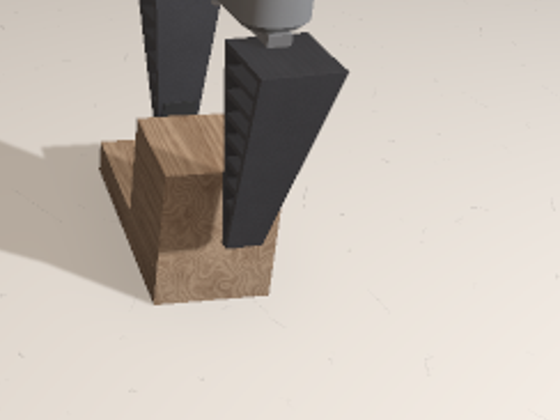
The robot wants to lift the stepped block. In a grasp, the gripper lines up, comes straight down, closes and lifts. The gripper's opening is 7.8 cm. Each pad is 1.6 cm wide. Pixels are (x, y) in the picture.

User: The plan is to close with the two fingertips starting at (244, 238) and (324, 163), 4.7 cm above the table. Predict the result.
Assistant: It slips out as the fingers close.
